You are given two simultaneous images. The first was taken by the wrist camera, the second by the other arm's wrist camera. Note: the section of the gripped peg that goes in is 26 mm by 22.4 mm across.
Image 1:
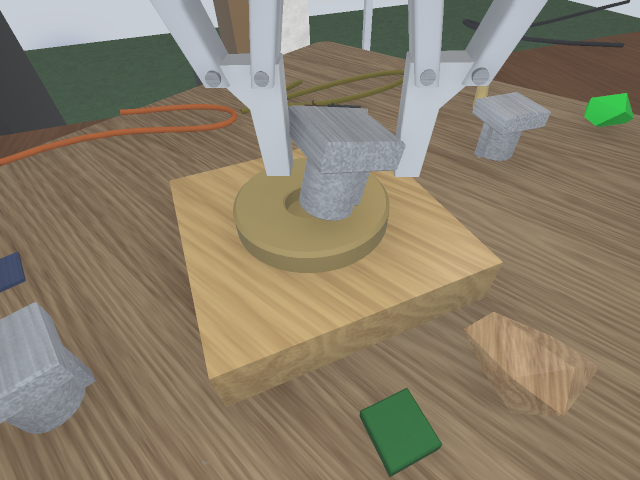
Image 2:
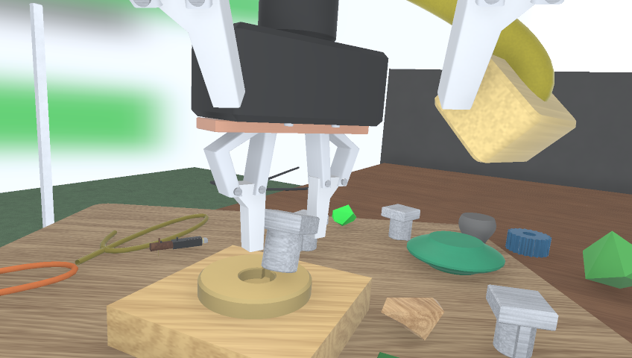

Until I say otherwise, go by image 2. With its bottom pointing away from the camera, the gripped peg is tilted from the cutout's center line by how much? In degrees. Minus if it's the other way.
-13
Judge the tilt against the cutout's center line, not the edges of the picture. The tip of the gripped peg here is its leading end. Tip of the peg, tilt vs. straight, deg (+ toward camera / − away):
13°
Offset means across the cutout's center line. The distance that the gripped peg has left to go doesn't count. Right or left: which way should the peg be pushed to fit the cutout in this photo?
It should be pushed to the left.
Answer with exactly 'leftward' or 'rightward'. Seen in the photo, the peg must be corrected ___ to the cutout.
leftward
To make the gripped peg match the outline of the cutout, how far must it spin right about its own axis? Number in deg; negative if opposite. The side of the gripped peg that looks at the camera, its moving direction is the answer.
-2
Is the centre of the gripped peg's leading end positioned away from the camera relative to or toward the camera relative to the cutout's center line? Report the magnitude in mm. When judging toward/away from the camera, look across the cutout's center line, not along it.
Toward, 5.7 mm
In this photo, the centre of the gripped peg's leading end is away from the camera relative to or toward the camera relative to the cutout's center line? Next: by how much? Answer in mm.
Toward, 5.7 mm
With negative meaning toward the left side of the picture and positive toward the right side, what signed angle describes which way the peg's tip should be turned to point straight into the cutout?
+7°
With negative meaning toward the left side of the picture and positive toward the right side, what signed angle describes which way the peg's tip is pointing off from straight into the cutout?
-7°
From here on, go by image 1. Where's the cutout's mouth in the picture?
(309, 199)
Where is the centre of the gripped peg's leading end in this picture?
(325, 205)
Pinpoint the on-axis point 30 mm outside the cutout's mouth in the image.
(305, 139)
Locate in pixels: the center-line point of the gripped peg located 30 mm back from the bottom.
(342, 136)
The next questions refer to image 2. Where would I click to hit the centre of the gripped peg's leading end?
(279, 268)
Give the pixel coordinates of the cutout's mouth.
(257, 275)
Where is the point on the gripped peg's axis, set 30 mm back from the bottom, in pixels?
(286, 220)
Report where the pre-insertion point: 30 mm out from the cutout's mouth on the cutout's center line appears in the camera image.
(259, 229)
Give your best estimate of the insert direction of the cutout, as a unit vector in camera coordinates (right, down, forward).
[-0.07, 0.98, 0.18]
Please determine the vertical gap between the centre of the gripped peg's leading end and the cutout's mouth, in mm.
7.0 mm
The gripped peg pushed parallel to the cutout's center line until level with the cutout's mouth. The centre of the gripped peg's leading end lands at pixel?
(278, 279)
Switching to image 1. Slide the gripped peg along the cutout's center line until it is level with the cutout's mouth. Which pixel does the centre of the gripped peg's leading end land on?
(325, 218)
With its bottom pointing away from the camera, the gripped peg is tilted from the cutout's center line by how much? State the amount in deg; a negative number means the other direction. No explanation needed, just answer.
-6
